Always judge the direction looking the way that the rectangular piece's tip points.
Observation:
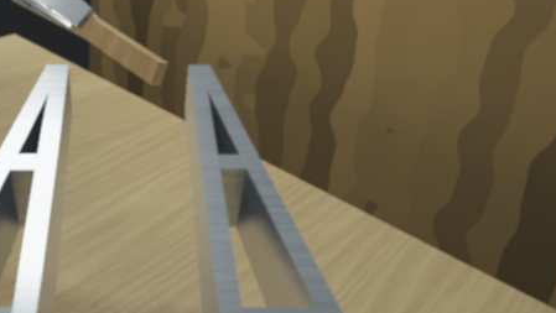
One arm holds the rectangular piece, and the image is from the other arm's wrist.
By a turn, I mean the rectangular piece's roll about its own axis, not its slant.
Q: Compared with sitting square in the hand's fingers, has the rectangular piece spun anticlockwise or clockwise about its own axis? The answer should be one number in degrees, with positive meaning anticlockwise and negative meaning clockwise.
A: -32

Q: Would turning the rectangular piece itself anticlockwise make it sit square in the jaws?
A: yes

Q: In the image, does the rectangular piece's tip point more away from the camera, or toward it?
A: toward
